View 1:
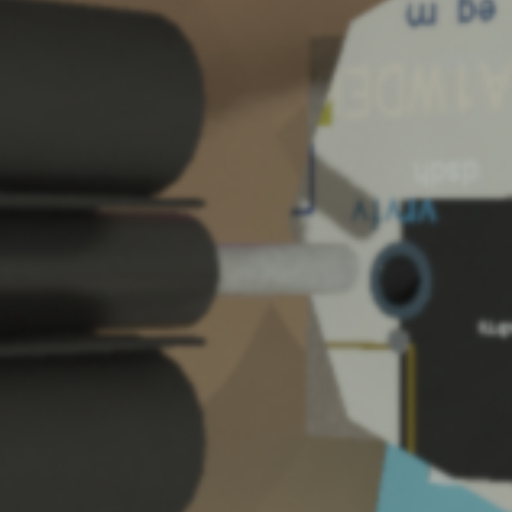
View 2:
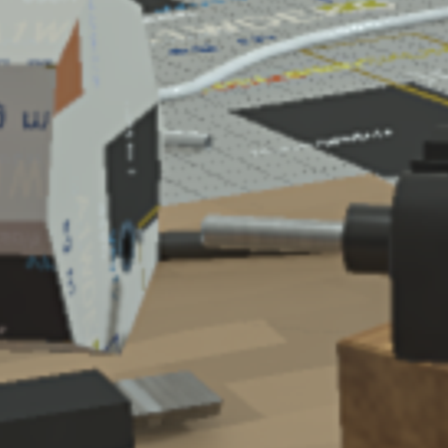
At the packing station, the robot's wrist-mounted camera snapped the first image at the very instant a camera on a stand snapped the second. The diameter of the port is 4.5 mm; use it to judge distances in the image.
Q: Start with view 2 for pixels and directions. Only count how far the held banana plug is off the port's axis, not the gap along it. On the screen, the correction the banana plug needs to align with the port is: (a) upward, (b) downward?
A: (b) downward

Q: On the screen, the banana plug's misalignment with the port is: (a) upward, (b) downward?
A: (a) upward

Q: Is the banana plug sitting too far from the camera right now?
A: No

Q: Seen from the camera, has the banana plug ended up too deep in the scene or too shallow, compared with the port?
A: Too shallow

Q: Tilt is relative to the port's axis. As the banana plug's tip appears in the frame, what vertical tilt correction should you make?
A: Tip tilted down

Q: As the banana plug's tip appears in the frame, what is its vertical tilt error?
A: Tip tilted up
